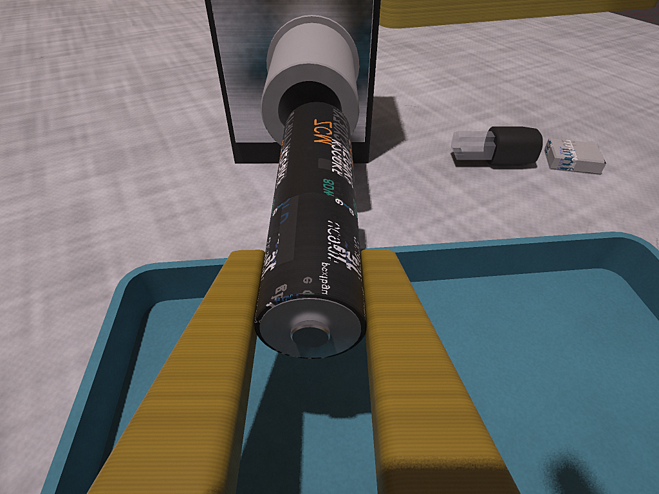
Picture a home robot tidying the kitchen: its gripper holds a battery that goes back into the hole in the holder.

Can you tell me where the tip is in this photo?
[317, 133]
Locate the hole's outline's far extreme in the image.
[308, 141]
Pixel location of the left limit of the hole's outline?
[278, 110]
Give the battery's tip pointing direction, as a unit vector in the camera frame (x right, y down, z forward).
[0.00, -0.69, 0.72]
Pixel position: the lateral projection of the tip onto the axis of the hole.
[308, 130]
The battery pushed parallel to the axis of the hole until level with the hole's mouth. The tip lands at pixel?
[317, 115]
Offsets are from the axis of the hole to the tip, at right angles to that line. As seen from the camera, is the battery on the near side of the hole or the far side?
far
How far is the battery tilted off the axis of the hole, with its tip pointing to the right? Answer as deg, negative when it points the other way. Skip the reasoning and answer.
0
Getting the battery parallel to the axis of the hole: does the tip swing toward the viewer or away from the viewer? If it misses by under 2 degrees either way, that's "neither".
neither
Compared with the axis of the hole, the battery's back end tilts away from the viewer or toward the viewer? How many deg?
0 degrees
